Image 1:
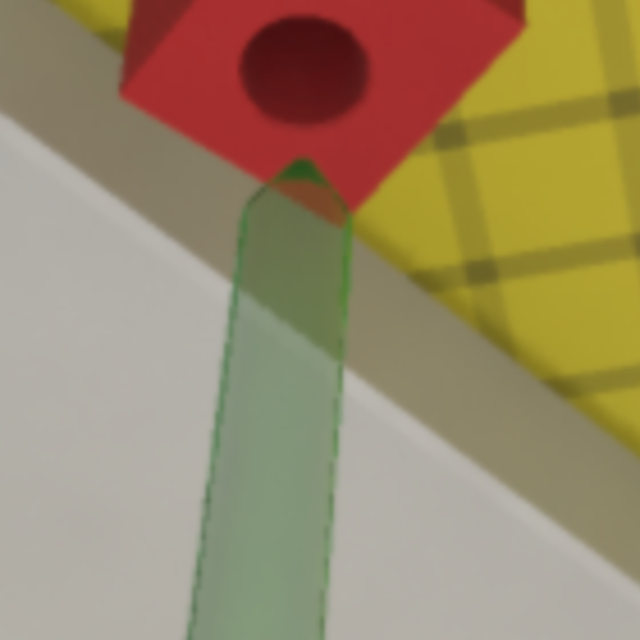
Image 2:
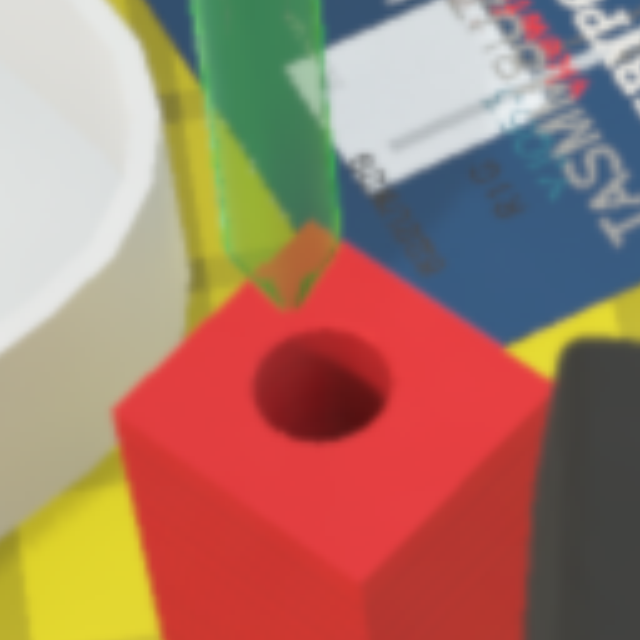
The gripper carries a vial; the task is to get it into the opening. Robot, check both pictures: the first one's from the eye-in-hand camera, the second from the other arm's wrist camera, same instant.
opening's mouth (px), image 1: [303, 74]
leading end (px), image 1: [302, 168]
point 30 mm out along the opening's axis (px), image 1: [295, 304]
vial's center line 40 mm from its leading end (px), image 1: [268, 514]
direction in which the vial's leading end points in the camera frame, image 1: [0.06, -0.66, 0.75]
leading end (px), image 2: [289, 299]
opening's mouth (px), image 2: [321, 382]
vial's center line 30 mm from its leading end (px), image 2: [259, 34]
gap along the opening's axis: 11 mm
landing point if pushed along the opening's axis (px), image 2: [302, 383]
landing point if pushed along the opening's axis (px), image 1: [305, 89]
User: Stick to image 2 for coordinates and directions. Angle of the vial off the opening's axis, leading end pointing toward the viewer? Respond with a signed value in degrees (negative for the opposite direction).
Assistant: 2
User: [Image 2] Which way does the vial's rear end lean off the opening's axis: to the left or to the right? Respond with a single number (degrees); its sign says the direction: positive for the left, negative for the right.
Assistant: -1
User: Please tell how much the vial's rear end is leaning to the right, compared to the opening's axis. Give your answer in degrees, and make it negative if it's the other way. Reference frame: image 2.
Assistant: 1
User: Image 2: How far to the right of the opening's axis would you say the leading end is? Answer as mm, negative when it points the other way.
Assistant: -1
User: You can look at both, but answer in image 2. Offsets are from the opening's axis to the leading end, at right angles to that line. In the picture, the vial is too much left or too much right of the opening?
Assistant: Too much left
